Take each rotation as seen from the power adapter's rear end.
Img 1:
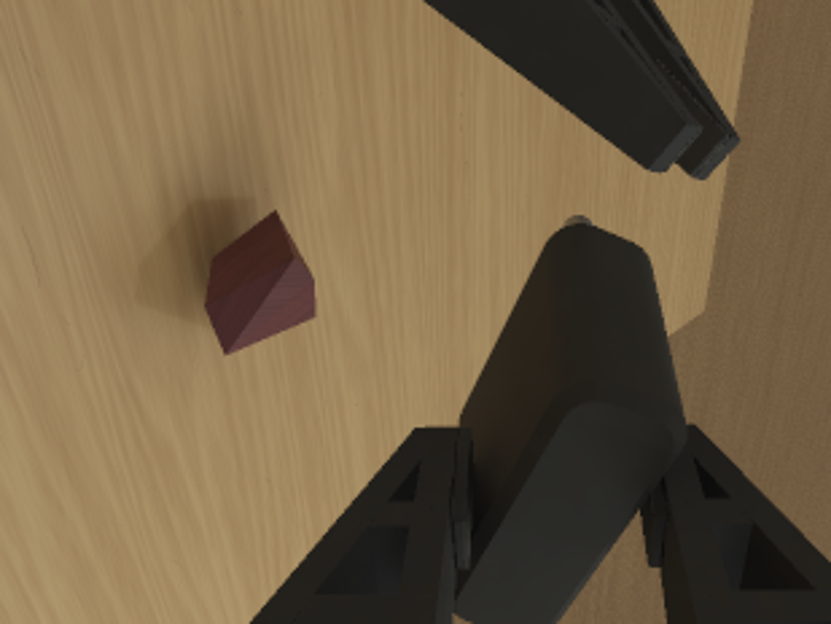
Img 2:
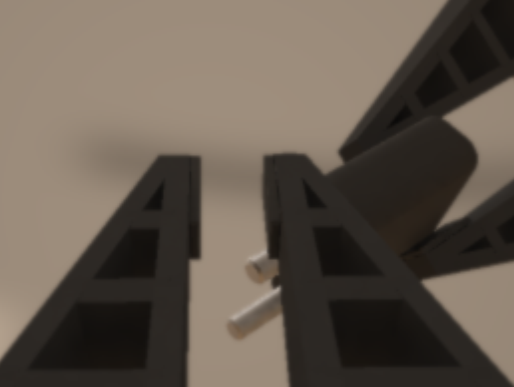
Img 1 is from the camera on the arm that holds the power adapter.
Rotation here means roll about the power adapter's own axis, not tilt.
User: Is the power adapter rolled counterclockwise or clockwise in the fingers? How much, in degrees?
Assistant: 24.8° clockwise
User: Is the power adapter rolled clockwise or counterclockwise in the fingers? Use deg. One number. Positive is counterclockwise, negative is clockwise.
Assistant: -24.8
